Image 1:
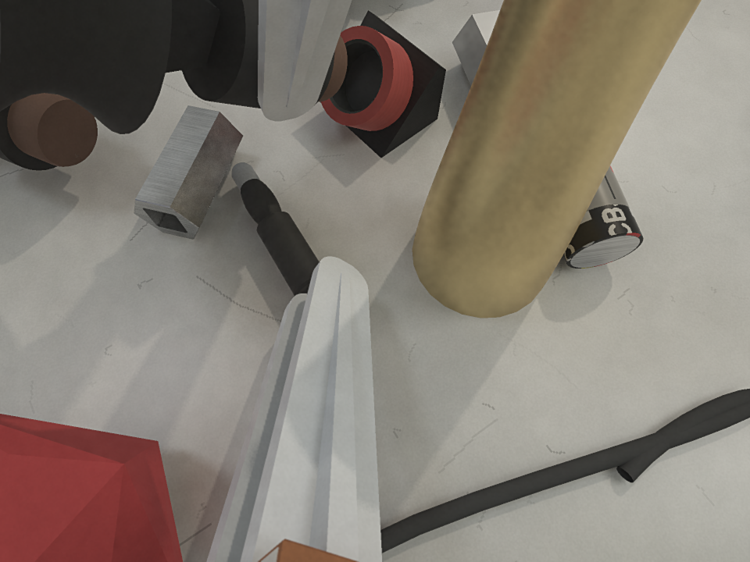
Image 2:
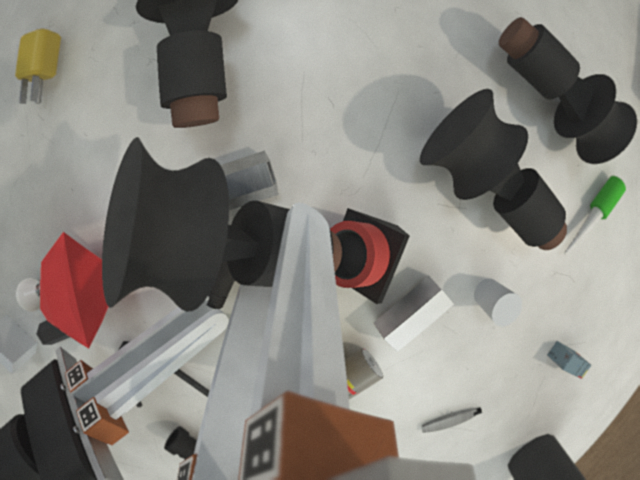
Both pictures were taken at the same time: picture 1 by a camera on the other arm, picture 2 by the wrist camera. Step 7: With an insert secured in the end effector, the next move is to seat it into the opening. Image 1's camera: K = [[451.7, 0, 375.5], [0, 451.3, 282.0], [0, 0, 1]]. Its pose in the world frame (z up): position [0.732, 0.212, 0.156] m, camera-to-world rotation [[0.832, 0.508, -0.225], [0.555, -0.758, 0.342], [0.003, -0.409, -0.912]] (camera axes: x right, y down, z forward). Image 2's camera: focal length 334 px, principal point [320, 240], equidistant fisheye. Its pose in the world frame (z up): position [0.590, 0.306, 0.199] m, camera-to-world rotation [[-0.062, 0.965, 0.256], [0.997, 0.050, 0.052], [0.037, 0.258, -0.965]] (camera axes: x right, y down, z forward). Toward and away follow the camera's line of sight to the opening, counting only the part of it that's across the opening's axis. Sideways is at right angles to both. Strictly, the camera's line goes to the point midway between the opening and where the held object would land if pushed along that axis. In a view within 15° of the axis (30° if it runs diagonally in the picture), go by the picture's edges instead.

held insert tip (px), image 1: [322, 64]
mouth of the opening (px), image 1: [353, 77]
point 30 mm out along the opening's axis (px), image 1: [302, 56]
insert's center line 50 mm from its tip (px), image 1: [193, 30]
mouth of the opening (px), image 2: [345, 254]
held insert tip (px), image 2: [323, 254]
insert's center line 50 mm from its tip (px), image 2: [237, 241]
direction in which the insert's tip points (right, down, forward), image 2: [0.70, 0.14, 0.70]
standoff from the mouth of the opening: 18.9 mm
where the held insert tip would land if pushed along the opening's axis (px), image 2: [345, 254]
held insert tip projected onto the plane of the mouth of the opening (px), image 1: [353, 77]
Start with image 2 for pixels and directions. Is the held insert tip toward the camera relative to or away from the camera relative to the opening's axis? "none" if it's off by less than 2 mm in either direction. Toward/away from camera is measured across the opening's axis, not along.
none
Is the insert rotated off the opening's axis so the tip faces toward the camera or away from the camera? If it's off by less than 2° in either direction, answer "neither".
toward
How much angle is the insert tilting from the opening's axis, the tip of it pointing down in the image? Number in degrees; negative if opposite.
6
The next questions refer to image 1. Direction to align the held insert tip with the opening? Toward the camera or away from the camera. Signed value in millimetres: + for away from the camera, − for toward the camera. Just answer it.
0.0
